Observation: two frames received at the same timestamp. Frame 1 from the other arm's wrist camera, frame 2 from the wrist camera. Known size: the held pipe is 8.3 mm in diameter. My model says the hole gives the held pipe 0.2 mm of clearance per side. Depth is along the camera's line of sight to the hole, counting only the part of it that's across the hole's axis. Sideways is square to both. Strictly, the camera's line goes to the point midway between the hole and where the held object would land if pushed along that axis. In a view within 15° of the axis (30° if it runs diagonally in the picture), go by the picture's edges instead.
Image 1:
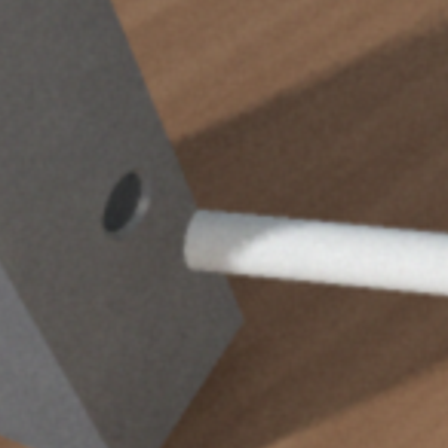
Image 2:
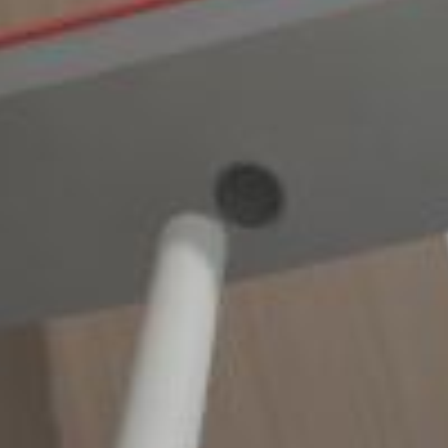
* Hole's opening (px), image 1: (127, 204)
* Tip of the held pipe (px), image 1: (197, 239)
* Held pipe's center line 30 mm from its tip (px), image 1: (401, 259)
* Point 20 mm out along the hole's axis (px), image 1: (248, 248)
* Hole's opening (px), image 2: (246, 199)
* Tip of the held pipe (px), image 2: (193, 241)
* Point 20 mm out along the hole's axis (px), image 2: (217, 254)
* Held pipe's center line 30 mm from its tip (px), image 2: (165, 397)
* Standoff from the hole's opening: 9.2 mm
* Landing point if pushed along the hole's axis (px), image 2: (208, 217)
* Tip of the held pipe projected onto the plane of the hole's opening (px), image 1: (143, 220)
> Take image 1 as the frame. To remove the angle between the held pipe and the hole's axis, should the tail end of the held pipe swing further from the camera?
No
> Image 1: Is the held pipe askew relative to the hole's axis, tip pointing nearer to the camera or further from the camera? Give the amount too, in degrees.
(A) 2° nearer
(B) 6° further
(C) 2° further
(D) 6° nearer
D
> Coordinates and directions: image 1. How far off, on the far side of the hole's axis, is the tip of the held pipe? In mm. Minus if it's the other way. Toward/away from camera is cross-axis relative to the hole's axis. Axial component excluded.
5.6
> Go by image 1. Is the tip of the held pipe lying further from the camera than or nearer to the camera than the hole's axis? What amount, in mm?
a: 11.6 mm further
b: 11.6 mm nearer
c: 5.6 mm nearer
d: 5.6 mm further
d
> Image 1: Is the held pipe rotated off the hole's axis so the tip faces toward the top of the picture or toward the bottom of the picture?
Down
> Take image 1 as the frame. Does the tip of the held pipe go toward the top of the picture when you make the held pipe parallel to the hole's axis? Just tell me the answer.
Yes
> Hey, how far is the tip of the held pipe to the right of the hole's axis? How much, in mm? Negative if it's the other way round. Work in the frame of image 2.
-3.1
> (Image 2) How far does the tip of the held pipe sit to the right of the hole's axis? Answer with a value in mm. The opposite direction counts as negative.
-3.1
